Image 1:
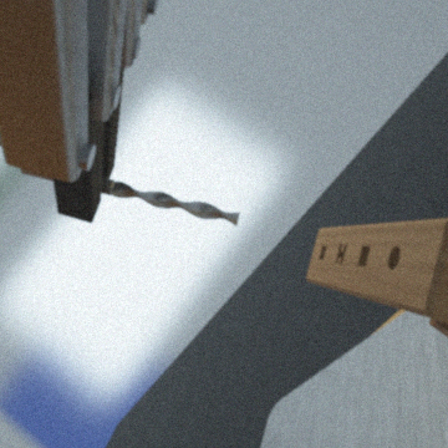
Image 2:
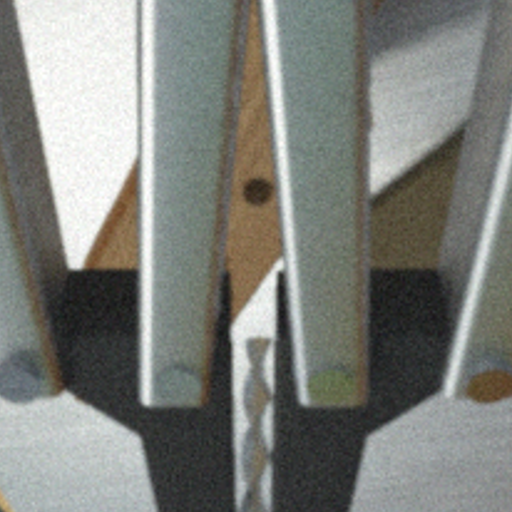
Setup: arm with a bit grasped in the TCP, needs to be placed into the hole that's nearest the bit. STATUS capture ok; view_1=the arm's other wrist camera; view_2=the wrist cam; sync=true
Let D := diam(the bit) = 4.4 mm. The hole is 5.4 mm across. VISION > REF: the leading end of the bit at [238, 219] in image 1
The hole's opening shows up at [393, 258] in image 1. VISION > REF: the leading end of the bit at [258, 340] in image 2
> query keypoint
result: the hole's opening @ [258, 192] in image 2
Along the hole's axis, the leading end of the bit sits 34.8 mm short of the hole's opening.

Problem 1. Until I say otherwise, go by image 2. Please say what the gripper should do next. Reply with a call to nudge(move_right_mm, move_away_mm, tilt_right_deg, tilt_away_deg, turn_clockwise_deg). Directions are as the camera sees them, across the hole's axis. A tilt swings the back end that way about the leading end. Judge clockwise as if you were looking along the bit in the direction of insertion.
nudge(0.1, -1.8, 1, -5, 0)
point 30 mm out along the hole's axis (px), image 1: [260, 221]
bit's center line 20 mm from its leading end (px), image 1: [158, 199]
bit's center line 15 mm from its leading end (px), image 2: [256, 418]
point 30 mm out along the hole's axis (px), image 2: [259, 310]
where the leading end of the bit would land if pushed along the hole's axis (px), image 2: [257, 201]
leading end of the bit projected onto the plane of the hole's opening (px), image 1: [389, 261]
